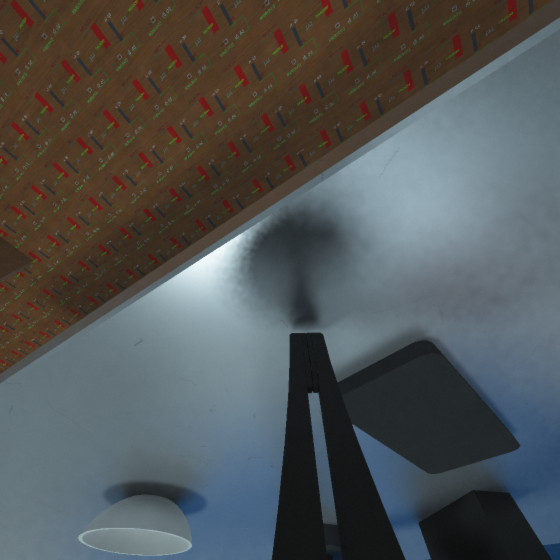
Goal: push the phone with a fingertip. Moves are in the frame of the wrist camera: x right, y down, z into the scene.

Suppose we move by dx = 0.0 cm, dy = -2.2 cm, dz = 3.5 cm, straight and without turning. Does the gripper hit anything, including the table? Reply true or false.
true

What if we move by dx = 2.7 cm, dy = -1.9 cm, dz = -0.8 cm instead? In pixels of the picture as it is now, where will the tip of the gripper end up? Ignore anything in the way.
[372, 296]

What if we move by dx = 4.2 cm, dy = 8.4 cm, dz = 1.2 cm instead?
[386, 494]

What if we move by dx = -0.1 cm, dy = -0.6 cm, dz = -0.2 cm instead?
[304, 322]

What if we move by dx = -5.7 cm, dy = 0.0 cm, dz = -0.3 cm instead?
[180, 336]

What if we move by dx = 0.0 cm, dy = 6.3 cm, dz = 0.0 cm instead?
[305, 471]

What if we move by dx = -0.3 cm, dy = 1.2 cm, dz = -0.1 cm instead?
[298, 362]
